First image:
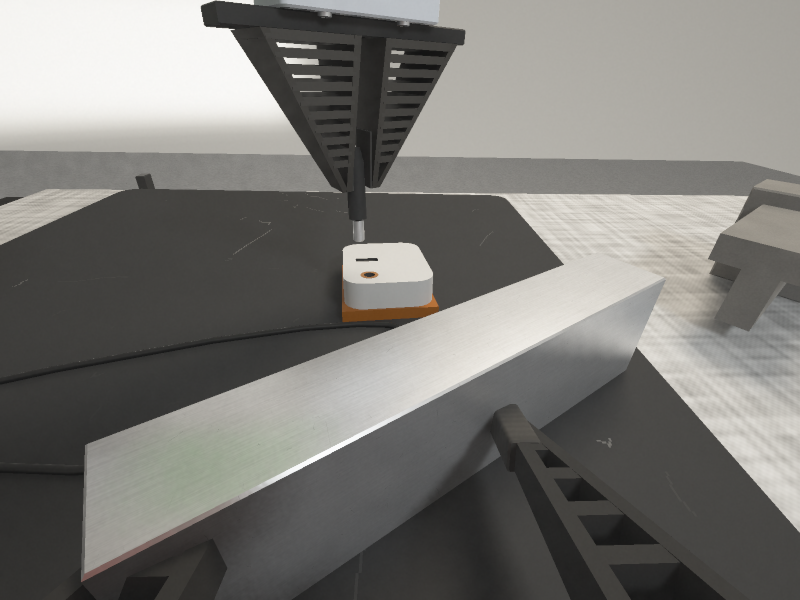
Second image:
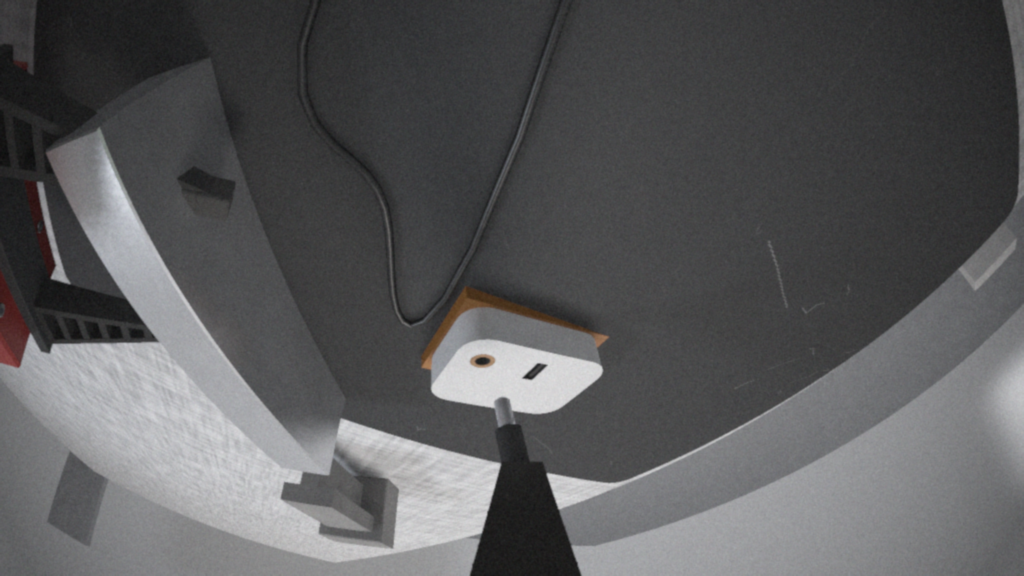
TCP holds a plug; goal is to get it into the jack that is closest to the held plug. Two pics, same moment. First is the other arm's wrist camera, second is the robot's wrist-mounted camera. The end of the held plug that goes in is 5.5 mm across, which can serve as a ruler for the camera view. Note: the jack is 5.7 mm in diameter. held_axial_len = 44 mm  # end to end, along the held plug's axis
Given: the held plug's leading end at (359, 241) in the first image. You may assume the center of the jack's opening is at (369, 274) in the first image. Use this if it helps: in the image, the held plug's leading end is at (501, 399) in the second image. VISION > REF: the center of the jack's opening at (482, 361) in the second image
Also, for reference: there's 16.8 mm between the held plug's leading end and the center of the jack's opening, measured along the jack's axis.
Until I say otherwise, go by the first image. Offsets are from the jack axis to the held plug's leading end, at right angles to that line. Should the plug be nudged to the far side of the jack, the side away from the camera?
No

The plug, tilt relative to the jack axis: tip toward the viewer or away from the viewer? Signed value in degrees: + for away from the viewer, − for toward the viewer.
-7.1

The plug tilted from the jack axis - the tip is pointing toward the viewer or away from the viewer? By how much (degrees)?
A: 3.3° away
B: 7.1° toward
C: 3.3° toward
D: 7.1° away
B
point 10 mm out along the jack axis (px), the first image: (368, 256)
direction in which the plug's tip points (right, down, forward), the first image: [0.02, 0.94, 0.34]
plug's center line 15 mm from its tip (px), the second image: (510, 440)
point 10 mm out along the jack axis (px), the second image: (484, 385)
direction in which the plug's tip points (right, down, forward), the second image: [-0.21, -0.75, 0.63]
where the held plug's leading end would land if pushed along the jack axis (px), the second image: (497, 357)
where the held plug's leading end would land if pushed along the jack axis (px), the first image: (360, 272)

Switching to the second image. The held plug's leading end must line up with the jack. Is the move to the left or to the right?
left
